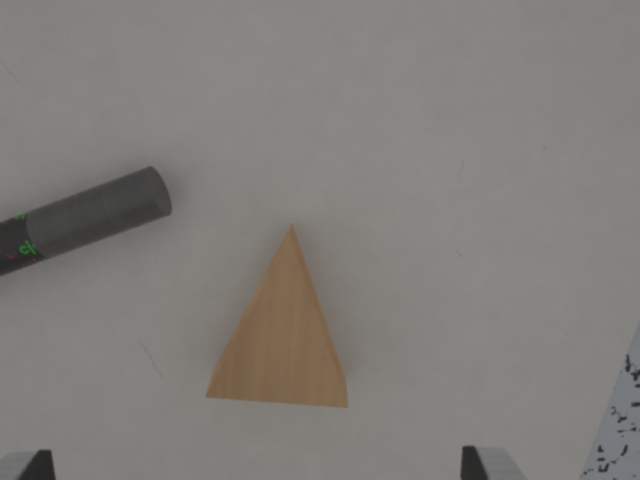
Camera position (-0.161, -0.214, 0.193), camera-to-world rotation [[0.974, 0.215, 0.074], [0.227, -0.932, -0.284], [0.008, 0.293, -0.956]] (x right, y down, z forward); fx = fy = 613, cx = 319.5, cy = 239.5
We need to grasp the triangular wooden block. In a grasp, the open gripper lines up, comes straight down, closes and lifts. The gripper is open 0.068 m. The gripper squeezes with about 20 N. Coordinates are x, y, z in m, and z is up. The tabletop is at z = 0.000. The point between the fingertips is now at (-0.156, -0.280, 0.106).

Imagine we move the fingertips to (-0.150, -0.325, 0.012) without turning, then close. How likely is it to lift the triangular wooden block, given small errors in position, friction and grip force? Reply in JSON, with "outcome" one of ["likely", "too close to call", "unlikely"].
{"outcome": "too close to call"}
